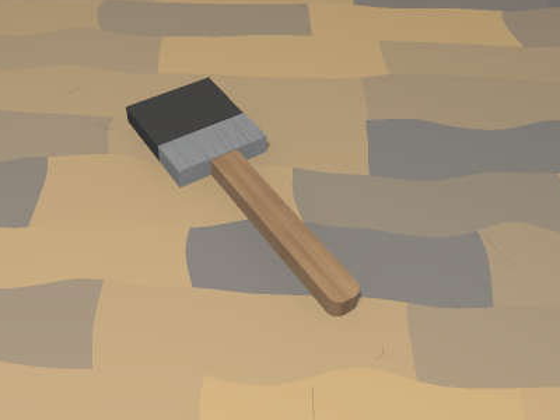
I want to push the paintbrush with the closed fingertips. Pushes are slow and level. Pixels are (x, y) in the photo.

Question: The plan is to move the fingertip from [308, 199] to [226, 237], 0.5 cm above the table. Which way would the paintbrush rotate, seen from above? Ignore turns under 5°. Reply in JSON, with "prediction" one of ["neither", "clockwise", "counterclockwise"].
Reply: {"prediction": "clockwise"}
